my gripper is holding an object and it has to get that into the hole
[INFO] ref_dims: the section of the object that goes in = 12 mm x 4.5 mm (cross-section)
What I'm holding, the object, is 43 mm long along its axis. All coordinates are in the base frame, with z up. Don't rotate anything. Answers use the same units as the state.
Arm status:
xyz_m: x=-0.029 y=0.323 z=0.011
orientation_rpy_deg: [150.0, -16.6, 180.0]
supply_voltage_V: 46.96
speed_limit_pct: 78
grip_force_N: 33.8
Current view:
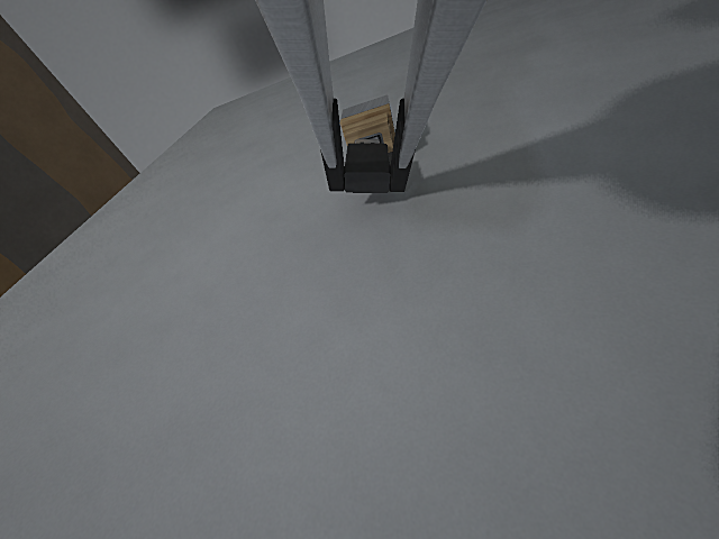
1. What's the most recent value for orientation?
[150.0, -16.6, 180.0]
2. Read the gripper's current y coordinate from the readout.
0.323 m
